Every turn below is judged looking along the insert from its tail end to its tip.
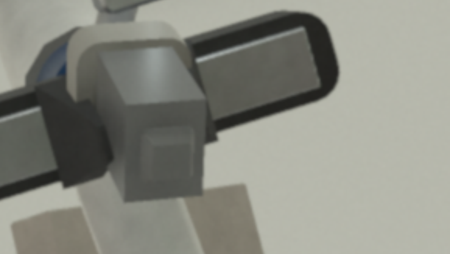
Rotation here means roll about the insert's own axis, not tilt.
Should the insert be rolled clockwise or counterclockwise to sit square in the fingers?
clockwise
